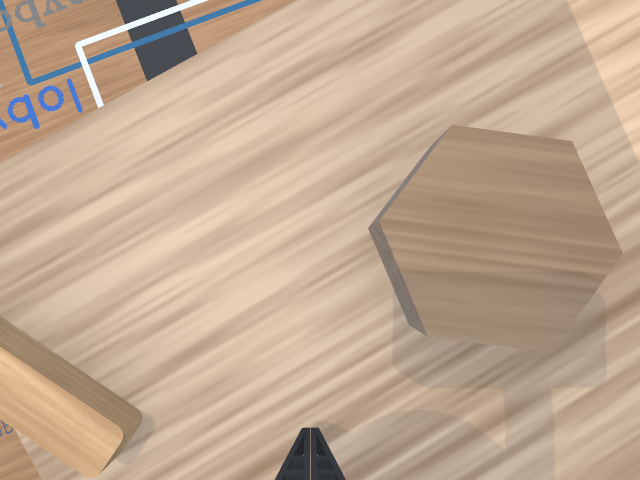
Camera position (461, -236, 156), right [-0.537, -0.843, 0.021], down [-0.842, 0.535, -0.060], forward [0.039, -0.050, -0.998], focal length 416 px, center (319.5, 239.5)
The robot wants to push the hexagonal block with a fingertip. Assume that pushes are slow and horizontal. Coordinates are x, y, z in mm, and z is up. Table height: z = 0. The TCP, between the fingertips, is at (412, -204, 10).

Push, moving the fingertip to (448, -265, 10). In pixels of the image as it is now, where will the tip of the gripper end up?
(401, 251)

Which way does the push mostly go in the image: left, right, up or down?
up

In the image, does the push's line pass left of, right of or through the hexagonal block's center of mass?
Left of it

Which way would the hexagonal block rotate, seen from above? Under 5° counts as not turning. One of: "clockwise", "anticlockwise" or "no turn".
clockwise
